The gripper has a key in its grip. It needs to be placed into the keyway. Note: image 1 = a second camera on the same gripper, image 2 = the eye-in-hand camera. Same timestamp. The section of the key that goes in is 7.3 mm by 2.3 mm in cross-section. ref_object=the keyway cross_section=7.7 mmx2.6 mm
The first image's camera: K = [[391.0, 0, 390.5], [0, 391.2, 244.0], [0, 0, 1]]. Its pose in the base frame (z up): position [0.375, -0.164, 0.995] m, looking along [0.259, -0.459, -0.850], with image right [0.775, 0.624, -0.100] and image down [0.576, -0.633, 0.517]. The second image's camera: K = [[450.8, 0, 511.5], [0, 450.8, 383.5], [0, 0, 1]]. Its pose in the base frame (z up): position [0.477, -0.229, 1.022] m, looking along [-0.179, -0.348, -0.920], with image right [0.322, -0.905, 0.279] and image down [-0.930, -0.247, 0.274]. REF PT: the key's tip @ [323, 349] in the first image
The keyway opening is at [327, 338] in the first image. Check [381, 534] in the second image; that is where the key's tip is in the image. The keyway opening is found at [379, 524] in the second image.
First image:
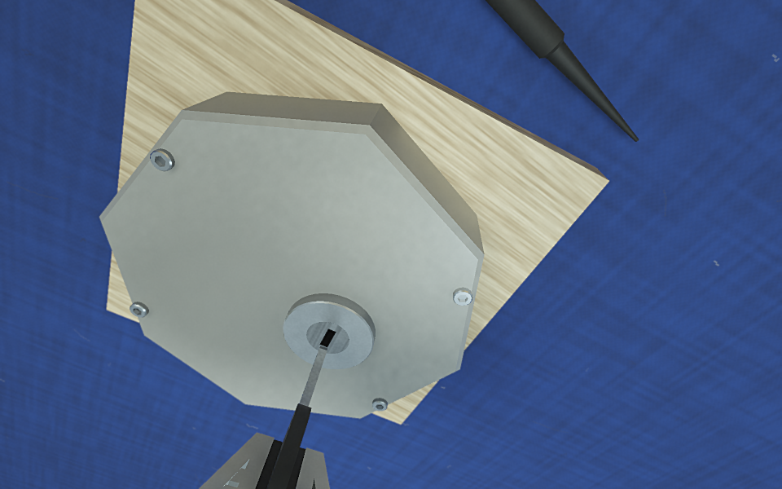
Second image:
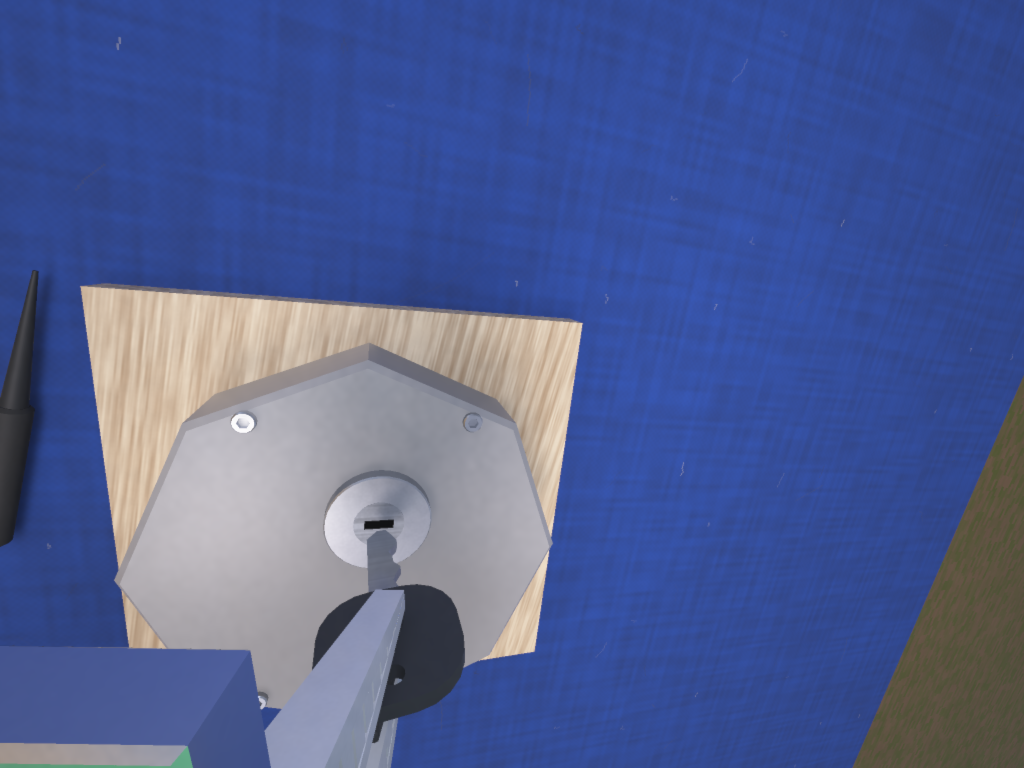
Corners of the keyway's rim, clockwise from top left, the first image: [328, 328], [336, 331], [327, 347], [319, 344]
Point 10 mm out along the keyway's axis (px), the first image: [319, 363]
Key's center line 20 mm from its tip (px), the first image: [302, 409]
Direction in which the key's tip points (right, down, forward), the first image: [0.12, -0.54, 0.83]
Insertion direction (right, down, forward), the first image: [0.10, -0.52, 0.85]
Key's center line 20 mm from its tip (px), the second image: [385, 586]
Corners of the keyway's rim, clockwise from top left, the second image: [364, 521], [393, 519], [393, 527], [364, 529]
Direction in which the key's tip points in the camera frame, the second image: [-0.31, -0.28, 0.91]
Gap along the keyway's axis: 4.2 mm
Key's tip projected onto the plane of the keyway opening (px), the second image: [381, 525]
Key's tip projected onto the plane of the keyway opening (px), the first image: [326, 338]

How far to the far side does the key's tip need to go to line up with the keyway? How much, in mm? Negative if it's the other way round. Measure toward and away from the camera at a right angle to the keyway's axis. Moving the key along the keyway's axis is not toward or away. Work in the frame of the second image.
-0.3

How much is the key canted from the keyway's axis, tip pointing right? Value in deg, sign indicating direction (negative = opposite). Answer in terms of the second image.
-2.0

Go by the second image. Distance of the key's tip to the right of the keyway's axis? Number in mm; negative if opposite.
0.5

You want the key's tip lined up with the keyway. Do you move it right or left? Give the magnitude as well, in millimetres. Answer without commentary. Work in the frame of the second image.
0.5 mm left

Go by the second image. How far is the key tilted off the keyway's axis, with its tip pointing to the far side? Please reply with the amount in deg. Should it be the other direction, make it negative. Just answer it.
-0.4

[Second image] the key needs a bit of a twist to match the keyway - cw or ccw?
cw

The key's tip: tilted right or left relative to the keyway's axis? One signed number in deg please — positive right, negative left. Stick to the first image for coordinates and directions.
0.6

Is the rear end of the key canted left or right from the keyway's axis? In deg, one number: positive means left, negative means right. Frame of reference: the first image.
0.6
